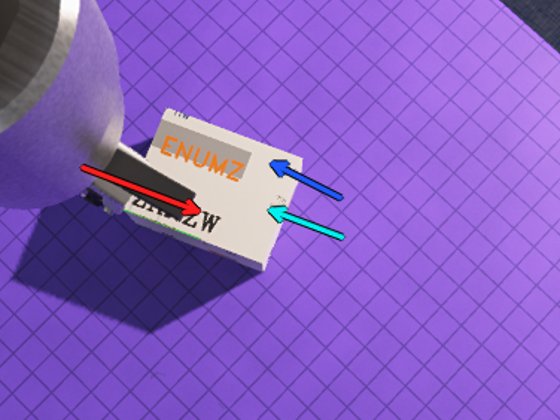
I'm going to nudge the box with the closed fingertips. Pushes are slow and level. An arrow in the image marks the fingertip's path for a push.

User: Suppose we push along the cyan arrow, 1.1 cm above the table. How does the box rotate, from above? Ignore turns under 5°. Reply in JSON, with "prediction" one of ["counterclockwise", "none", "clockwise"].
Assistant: {"prediction": "none"}
